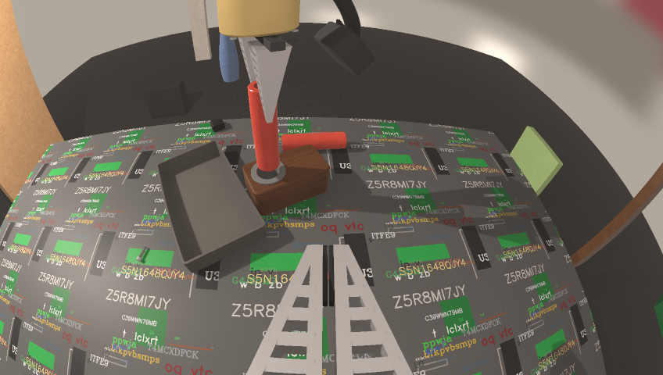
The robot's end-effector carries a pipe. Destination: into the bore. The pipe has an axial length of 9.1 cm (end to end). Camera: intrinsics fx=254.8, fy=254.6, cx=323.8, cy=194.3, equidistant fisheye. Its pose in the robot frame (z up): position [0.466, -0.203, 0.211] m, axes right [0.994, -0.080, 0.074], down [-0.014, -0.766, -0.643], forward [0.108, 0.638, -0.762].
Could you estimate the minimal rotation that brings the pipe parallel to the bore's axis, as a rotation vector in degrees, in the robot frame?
[-1, 0, 0]
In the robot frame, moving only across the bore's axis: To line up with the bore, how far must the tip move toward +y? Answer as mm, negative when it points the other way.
2.0
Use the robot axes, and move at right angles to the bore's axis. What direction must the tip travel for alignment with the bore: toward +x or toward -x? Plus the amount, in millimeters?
-x, 1.5 mm
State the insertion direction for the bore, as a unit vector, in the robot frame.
[0.00, 0.00, -1.00]
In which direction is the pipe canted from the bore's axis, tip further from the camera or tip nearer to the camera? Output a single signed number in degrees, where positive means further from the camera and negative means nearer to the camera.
1
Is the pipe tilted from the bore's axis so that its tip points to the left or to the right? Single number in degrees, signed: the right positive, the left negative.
0
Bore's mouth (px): (268, 170)
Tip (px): (268, 163)
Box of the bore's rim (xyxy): [257, 162, 279, 178]
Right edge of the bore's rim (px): (279, 169)
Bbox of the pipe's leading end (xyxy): [257, 155, 279, 171]
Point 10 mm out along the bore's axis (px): (267, 163)
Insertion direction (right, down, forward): [-0.07, 0.64, 0.76]
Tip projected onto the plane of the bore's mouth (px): (269, 171)
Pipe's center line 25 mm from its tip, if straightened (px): (266, 145)
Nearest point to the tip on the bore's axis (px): (267, 162)
